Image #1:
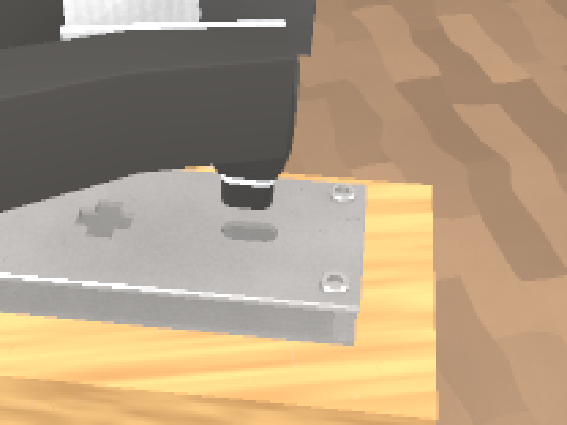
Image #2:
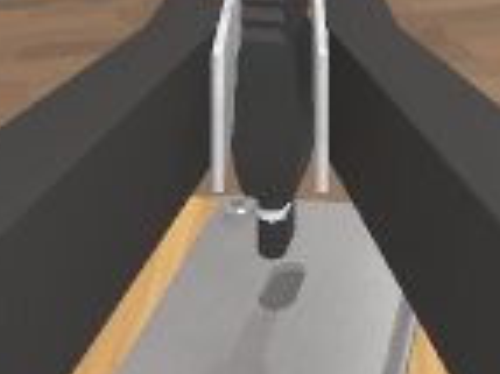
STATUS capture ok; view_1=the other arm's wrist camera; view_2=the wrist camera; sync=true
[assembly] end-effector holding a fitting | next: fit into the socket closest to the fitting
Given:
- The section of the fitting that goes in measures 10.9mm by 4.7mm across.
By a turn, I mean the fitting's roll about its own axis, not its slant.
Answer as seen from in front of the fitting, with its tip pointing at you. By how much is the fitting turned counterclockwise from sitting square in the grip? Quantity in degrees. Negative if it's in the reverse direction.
14
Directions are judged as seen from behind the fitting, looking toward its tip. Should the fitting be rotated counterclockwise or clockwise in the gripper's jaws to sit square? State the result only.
Counterclockwise
